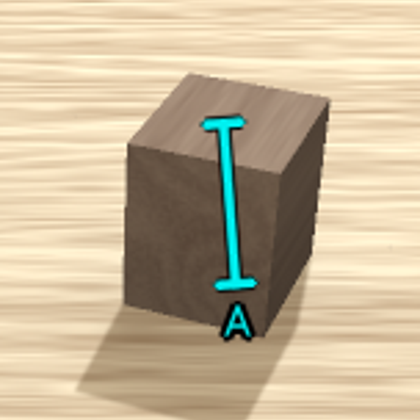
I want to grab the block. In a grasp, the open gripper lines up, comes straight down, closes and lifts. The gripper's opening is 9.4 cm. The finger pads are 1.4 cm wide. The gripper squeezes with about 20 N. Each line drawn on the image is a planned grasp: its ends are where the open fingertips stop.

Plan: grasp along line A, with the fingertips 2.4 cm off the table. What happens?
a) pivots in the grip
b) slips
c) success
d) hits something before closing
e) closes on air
c
